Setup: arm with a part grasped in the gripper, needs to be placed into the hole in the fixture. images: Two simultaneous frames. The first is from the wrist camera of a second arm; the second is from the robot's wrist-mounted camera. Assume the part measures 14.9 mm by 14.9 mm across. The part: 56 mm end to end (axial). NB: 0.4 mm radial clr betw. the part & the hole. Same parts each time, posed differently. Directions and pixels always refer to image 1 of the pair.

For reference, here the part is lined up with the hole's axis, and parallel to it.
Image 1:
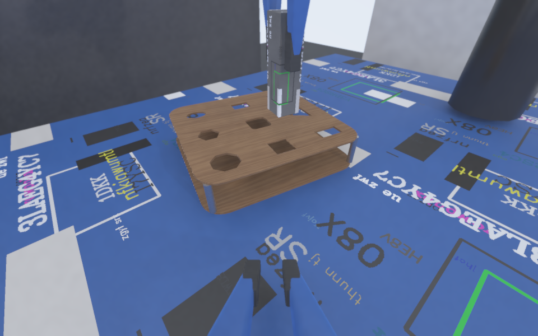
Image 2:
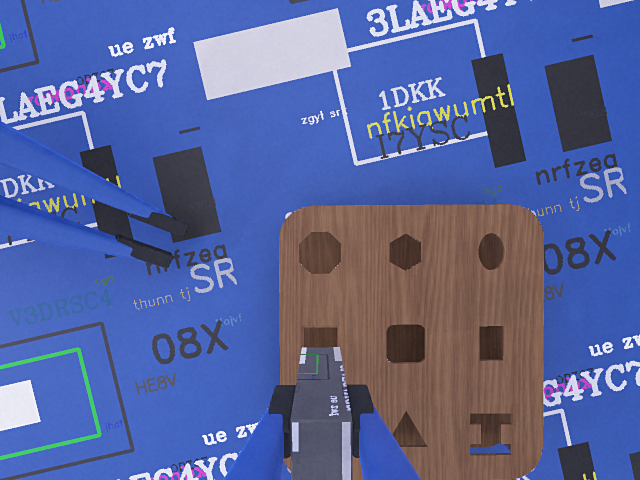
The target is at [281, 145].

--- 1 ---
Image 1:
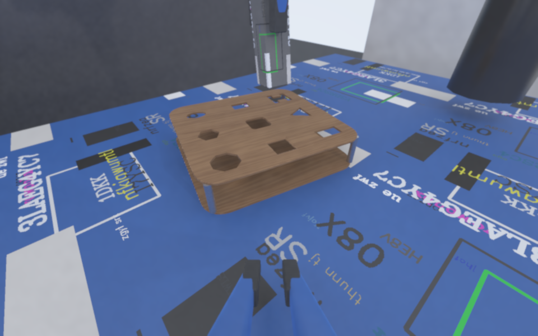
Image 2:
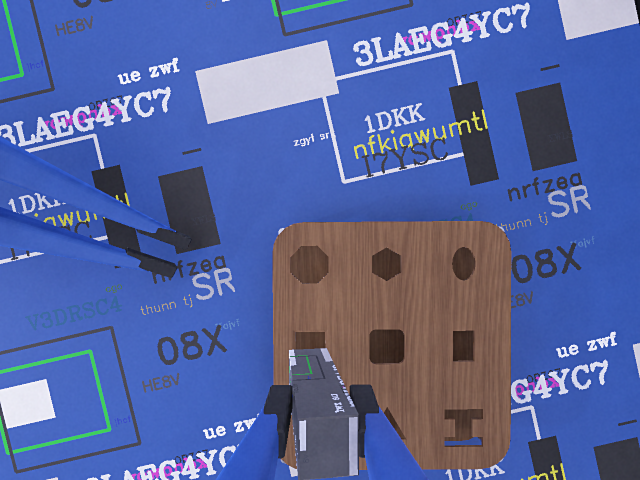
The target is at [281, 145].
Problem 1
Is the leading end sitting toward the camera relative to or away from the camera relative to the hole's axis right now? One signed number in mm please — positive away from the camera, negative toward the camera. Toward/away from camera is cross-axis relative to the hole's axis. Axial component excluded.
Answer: -2.9
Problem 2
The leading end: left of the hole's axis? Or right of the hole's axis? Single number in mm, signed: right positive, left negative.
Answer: -5.8
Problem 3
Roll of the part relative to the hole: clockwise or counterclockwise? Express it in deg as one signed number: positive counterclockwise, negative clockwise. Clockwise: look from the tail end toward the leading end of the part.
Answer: 0
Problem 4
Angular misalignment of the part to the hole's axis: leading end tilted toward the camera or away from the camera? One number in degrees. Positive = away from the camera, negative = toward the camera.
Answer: -6
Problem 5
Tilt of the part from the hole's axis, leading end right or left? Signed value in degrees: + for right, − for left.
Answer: 5
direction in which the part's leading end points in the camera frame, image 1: [0.08, 0.85, 0.53]
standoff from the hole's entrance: 45.8 mm

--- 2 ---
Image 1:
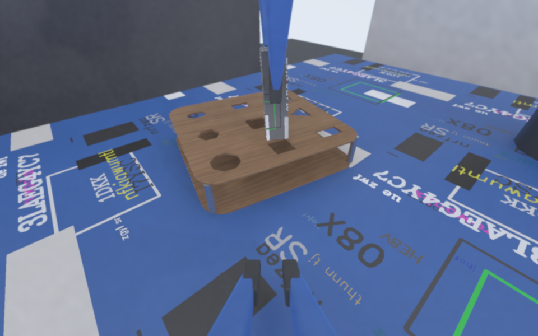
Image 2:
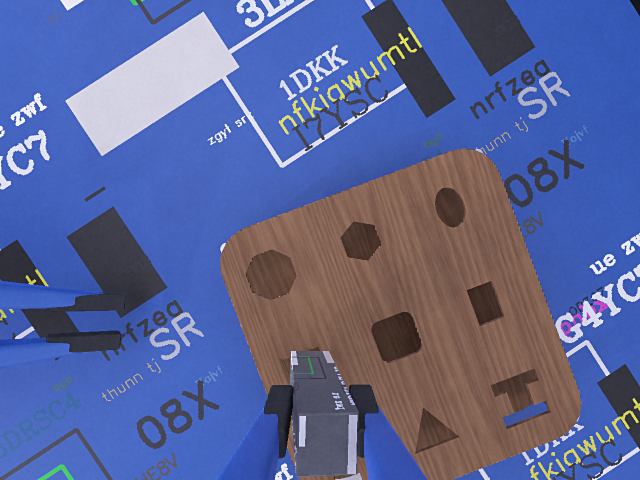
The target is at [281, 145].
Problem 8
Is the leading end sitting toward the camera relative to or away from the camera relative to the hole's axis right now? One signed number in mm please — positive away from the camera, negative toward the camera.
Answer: 0.2
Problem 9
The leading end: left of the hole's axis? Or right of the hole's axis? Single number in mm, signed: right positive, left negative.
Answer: -3.9
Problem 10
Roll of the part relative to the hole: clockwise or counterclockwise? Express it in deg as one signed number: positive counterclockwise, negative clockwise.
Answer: -22
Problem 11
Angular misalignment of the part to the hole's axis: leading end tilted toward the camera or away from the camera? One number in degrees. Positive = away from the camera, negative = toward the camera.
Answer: -5
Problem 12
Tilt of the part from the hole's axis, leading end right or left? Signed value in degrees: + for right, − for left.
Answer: 3
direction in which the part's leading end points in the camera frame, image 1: [0.05, 0.84, 0.54]
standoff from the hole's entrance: 8.3 mm

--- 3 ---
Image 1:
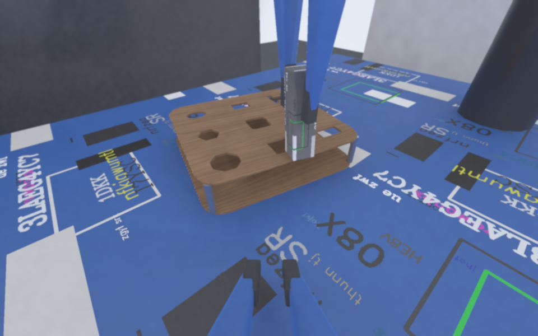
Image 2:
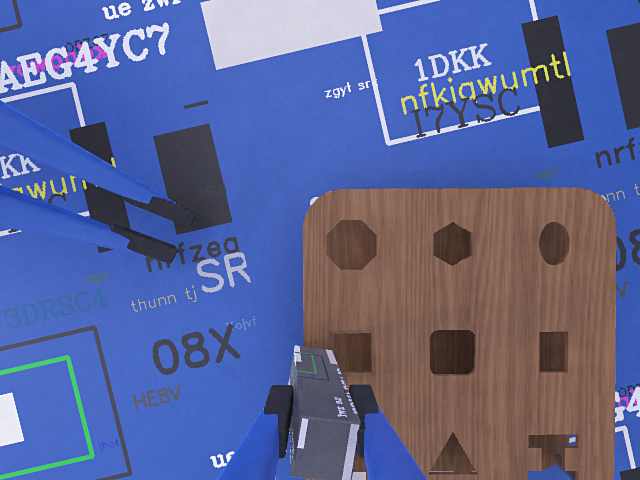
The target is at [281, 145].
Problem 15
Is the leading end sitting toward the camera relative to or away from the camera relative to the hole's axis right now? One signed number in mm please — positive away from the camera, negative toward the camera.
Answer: -11.3
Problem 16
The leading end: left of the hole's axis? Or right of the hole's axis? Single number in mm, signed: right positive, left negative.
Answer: 13.0
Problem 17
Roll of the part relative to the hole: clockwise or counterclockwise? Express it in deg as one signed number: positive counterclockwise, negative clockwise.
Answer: -10
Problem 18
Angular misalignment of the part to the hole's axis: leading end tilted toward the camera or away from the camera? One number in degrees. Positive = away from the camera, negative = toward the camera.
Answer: -4
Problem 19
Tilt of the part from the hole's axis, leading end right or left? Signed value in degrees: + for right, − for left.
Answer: 3
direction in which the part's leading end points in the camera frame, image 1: [0.05, 0.84, 0.54]
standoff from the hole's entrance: 0.9 mm

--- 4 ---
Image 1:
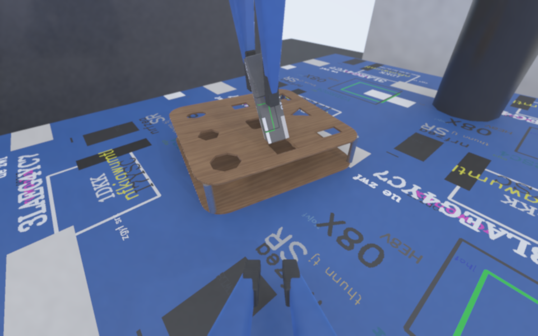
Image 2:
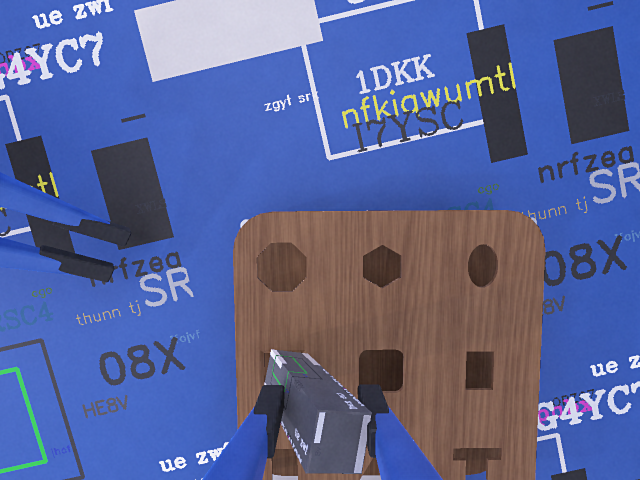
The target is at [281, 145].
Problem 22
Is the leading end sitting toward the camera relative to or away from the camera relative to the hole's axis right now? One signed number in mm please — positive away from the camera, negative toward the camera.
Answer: -0.4
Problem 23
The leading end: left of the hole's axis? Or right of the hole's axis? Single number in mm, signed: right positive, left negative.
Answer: -3.8
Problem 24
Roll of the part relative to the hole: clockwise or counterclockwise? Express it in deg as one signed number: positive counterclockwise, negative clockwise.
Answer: -13
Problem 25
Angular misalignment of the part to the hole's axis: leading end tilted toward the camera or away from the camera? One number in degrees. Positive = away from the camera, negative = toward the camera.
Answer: -14
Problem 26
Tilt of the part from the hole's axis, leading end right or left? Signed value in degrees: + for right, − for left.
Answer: 14
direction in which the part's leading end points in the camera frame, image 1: [0.24, 0.89, 0.38]
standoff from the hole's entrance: 5.8 mm

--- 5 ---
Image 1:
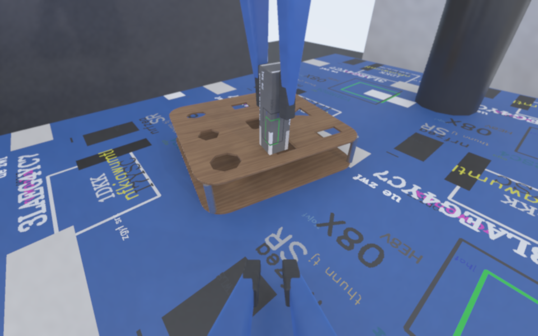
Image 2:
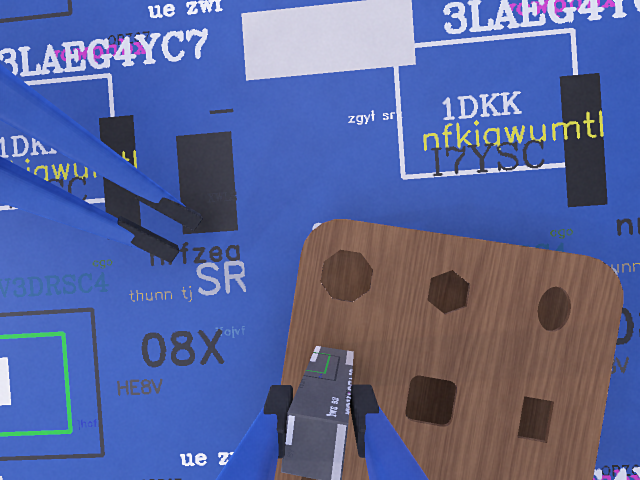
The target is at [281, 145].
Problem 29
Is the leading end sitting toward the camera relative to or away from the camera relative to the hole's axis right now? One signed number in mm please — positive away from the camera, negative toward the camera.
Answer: -3.3
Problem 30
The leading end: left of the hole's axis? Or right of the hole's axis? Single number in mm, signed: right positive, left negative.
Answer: -5.9
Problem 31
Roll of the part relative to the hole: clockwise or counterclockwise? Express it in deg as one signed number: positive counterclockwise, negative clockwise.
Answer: 2
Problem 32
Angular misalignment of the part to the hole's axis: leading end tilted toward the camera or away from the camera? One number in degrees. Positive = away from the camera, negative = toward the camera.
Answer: 3
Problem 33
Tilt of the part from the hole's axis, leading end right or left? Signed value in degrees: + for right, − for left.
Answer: -2
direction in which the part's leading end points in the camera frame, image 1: [-0.03, 0.76, 0.65]
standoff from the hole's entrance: 0.6 mm
